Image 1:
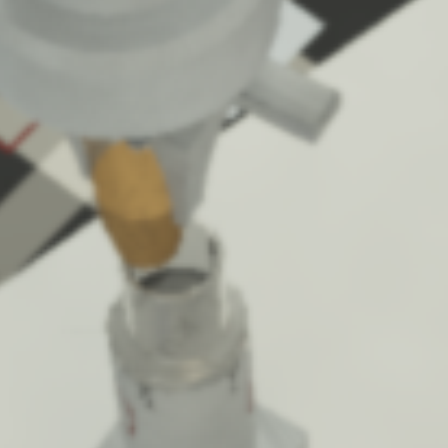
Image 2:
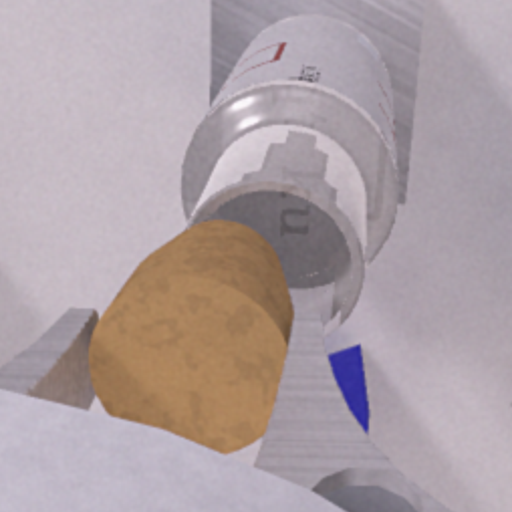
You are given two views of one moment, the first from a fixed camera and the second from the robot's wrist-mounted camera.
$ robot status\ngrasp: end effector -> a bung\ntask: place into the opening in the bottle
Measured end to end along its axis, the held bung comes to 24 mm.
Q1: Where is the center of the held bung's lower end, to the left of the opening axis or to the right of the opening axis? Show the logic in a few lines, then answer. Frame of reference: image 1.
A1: Leading end at (147, 240), opening at (171, 255)
Gap along the axis ≈ 2.1 mm
Pushed straight in, it lands at (147, 245)
Its miss has a component of 22.0 px to the left
Scale that way ≈ 4.65 px/mm
Offset = 22.0 / 4.65 = 4.7 mm
Answer: Left
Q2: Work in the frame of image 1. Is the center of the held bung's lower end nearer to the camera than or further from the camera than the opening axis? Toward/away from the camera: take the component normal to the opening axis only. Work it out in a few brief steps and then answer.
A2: Image 1: leading end at (147, 240), opening at (171, 255)
Image 2: leading end at (223, 277), opening at (271, 269)
Let g be the gap along the axis, d the offset away from image 1's camera, and s the offset to the right in image 1
s ≈ -4.7 mm
In image 1 it looks 3.6 mm out along the axis: 0.52 g + 0.86 d + 0.01 s = 3.6
In image 2 it looks 2.4 mm out along the axis: 0.38 g - 0.59 d - 0.71 s = 2.4
Solving: g = 2.1 mm, d = 3.0 mm
Answer: Further
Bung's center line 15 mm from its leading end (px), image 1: (142, 202)
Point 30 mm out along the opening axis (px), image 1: (163, 179)
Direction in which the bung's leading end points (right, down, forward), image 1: [0.01, 0.43, 0.90]
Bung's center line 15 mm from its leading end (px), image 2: (204, 330)
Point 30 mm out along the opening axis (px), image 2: (243, 385)
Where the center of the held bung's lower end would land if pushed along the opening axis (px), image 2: (225, 271)
